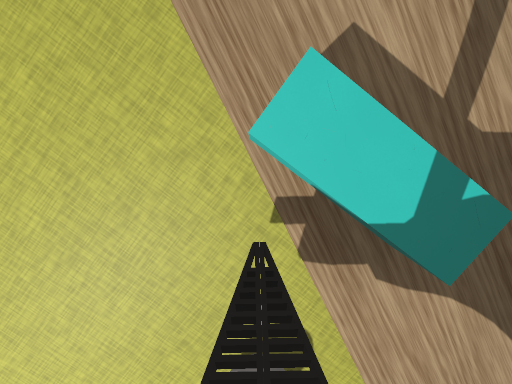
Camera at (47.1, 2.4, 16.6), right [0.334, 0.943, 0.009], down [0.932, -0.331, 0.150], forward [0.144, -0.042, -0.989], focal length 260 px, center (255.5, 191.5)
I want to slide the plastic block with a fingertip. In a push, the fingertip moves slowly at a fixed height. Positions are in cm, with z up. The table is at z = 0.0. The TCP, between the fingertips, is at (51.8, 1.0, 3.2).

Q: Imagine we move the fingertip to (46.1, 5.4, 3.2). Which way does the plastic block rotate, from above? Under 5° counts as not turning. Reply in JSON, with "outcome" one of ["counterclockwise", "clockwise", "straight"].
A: {"outcome": "clockwise"}

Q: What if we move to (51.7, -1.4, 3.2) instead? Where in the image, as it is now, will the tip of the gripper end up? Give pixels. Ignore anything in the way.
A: (216, 257)

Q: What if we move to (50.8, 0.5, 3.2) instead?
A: (244, 230)
